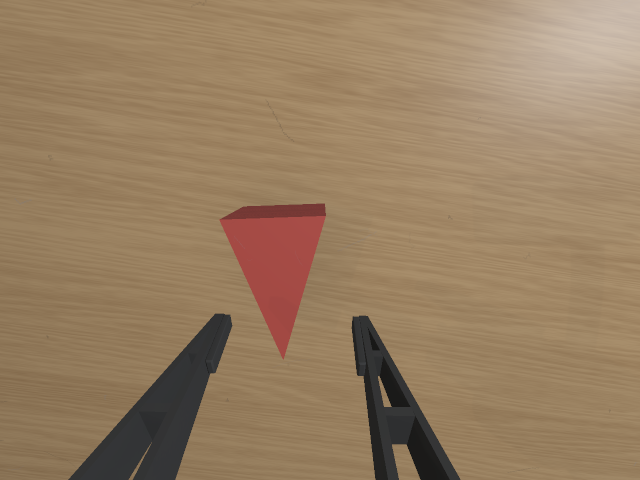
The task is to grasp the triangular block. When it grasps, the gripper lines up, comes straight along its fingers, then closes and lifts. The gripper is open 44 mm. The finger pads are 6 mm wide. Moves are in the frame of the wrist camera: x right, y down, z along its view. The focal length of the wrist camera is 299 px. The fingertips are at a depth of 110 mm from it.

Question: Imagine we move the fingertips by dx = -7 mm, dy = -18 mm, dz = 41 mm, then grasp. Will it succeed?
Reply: Yes

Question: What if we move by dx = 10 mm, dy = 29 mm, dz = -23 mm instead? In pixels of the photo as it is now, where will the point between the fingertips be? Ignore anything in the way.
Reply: [317, 440]

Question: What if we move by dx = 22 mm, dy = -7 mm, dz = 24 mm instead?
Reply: [346, 289]

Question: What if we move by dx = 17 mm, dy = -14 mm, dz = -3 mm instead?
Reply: [337, 284]
